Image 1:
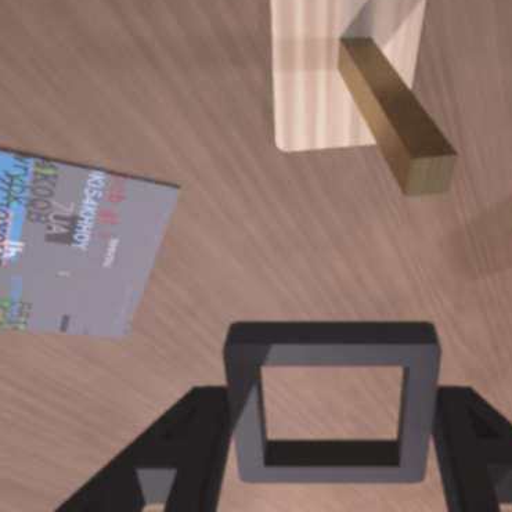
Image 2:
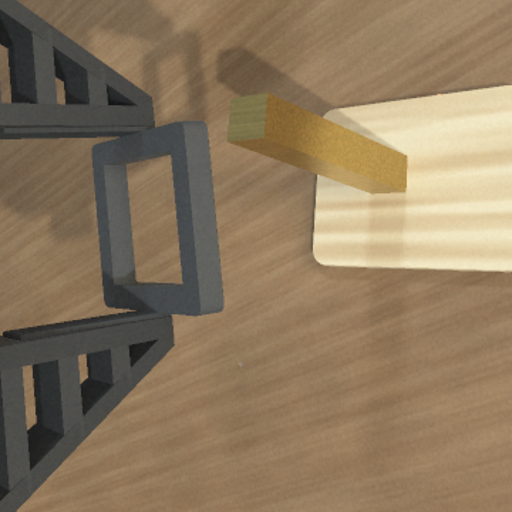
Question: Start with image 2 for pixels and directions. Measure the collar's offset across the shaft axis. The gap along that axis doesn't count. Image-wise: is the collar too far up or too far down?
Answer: Too far down

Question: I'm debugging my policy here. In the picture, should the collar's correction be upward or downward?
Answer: Upward

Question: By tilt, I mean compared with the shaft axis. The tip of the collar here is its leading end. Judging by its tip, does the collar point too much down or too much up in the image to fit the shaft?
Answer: up

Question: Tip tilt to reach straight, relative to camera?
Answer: 8° away from the camera.

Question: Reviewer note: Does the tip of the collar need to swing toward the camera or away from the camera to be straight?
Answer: The tip needs to swing 8° away from the camera.

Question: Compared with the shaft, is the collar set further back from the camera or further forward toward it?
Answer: Further forward

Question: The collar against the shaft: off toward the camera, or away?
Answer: toward the camera
